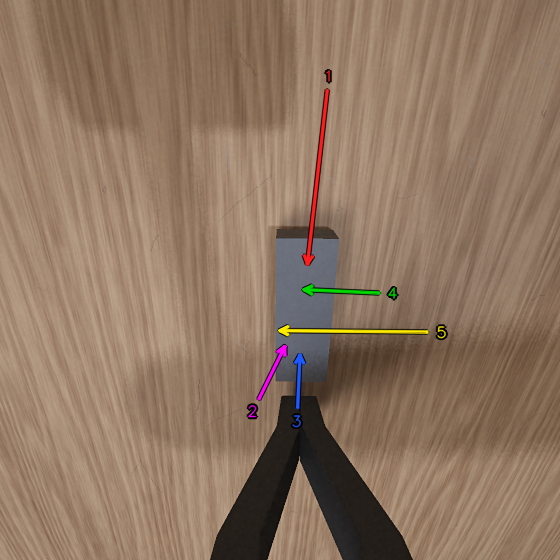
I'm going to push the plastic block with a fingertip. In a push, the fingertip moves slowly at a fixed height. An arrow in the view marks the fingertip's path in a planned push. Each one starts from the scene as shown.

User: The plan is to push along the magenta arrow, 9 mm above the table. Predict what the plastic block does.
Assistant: It slides along with almost no turn.

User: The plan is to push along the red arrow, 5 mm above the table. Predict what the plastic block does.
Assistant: It slides along with almost no turn.
